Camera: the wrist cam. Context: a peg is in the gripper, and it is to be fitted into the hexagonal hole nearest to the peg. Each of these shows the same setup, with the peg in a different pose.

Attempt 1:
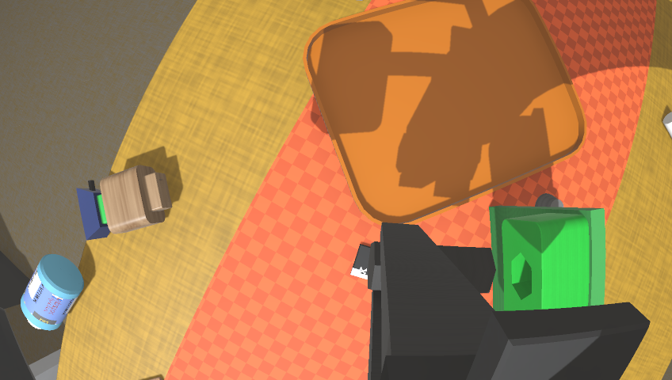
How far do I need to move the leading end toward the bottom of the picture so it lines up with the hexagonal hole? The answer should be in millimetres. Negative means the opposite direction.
+5.7
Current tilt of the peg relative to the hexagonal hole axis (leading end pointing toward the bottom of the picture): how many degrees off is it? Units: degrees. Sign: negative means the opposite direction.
+9.3
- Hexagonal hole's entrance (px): (521, 276)
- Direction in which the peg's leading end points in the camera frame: [1.00, 0.08, 0.01]

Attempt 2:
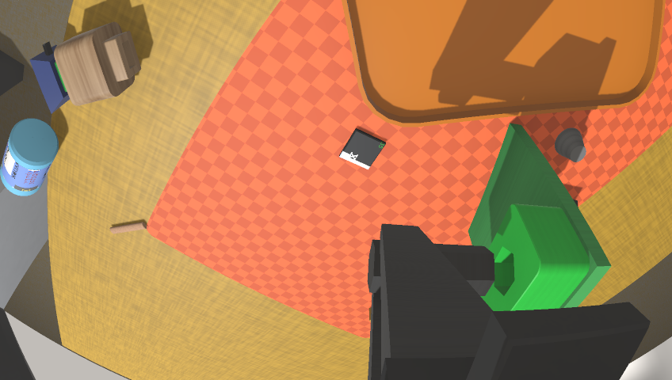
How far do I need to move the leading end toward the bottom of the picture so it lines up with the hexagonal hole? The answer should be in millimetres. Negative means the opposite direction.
0.0
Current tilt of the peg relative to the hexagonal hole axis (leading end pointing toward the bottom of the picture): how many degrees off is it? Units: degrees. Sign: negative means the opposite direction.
+0.1
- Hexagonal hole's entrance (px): (503, 271)
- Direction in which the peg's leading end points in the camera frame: [1.00, 0.08, 0.00]

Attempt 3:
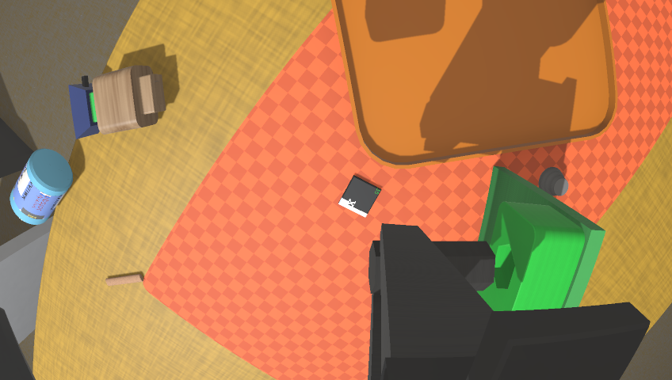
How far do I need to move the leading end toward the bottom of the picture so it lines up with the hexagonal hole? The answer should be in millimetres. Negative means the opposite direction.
0.0
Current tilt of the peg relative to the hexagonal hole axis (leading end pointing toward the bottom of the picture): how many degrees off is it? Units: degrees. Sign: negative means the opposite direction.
-3.5
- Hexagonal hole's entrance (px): (503, 266)
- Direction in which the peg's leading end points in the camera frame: [1.00, 0.04, 0.03]

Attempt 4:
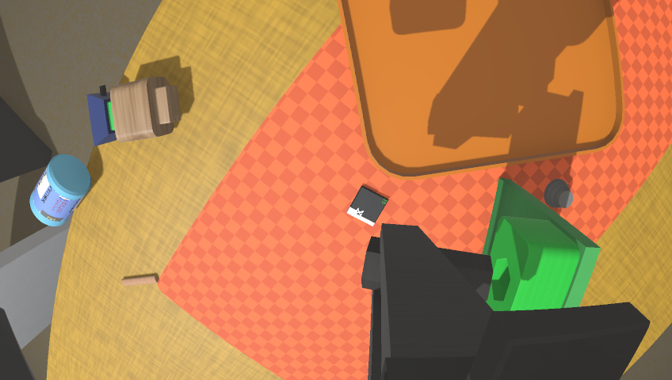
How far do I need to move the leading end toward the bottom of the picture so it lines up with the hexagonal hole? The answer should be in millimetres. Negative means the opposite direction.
-1.4
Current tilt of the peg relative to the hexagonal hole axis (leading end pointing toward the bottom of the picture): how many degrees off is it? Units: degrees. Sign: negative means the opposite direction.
+5.0
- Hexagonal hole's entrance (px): (500, 279)
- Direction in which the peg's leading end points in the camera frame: [0.96, 0.16, -0.21]

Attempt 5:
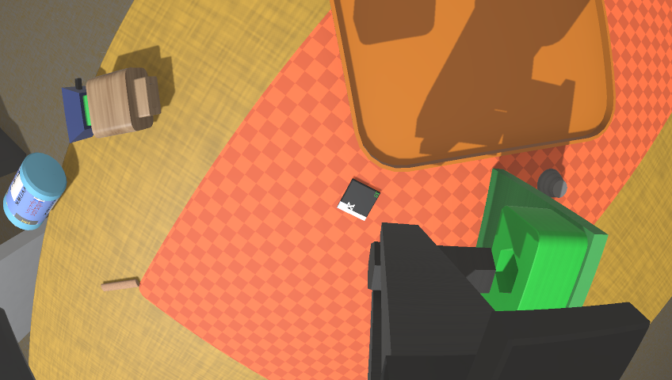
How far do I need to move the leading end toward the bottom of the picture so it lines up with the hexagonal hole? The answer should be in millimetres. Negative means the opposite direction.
0.0
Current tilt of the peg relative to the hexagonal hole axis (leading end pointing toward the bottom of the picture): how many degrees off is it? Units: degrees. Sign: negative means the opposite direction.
0.0
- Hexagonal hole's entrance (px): (506, 271)
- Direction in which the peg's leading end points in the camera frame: [1.00, 0.08, 0.01]

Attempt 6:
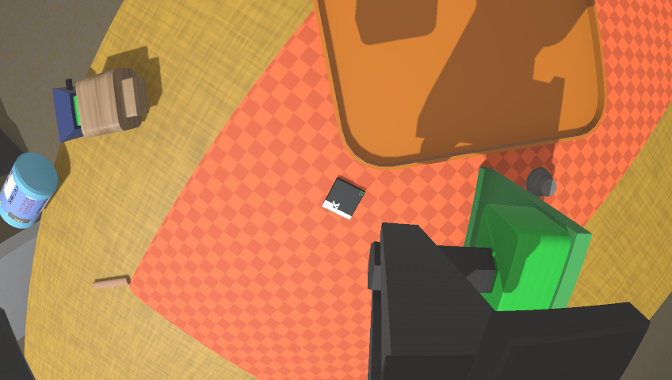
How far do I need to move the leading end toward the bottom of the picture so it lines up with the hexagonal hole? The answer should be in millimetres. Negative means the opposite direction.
0.0
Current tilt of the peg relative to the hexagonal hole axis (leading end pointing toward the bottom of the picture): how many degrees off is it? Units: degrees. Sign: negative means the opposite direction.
0.0
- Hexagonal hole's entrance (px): (486, 270)
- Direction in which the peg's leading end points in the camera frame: [1.00, 0.08, 0.01]
